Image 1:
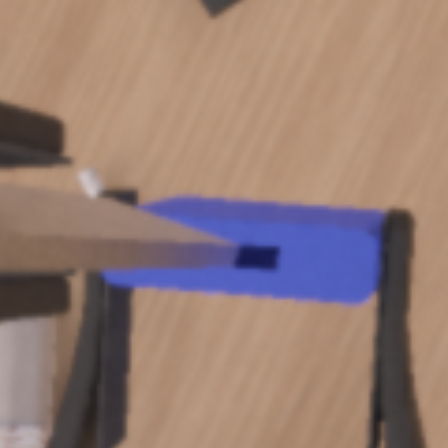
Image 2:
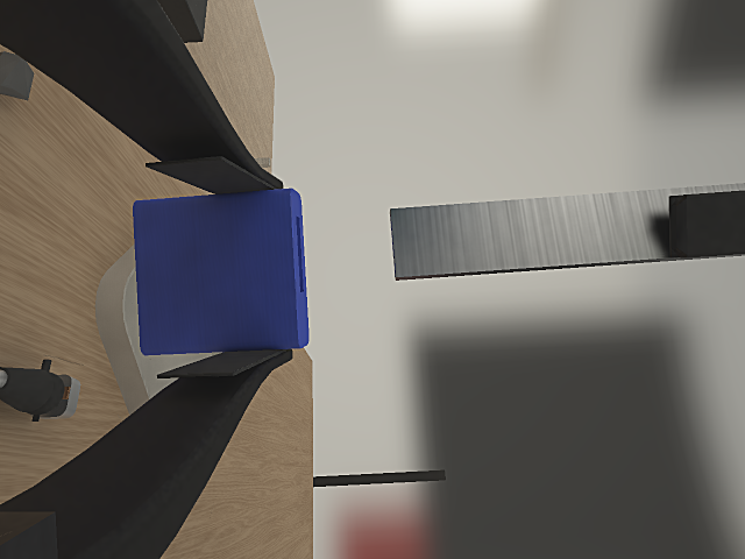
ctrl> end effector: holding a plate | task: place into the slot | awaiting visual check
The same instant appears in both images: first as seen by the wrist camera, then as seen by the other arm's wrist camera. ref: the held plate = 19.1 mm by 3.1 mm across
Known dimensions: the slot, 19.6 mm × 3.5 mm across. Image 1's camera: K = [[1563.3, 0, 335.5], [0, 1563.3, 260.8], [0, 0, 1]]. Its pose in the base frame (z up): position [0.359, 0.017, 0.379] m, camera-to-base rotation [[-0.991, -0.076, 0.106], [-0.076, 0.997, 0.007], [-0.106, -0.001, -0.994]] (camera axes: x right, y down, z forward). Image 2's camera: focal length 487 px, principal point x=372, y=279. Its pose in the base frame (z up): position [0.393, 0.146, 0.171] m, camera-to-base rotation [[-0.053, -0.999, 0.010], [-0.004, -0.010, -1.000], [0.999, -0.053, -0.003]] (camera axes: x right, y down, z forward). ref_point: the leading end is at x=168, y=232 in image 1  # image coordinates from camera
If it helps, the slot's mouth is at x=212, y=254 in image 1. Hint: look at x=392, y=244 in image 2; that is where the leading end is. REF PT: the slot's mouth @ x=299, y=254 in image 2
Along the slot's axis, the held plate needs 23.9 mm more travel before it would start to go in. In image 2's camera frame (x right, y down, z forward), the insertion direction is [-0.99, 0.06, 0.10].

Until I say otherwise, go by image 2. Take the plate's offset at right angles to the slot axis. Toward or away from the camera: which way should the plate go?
Toward the camera
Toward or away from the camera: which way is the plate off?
Away from the camera
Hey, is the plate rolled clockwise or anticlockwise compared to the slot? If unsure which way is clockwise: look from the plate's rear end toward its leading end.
Clockwise
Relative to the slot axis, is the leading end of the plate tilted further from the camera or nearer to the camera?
Nearer
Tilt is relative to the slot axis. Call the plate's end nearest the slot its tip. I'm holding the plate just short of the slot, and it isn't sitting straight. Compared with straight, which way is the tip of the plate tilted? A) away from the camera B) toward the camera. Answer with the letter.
B
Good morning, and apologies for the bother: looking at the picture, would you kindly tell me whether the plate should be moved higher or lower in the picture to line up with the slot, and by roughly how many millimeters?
Lower, by 1.0 mm
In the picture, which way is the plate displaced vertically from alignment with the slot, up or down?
Up
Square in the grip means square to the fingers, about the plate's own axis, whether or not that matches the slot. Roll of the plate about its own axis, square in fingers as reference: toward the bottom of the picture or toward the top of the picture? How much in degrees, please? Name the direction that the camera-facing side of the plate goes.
21 degrees up
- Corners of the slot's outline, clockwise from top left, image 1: x=148, y=237, x=279, y=247, x=278, y=271, x=147, y=261
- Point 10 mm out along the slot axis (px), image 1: x=198, y=260
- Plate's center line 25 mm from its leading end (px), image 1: x=119, y=228
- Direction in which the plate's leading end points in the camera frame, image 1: [0.12, 0.00, 0.99]
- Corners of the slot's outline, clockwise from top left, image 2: x=296, y=215, x=299, y=217, x=303, y=291, x=300, y=292
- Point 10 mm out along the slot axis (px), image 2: x=337, y=251
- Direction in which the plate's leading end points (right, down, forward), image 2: [-1.00, 0.07, 0.01]
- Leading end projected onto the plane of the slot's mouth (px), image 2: x=304, y=250
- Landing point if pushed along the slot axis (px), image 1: x=205, y=219
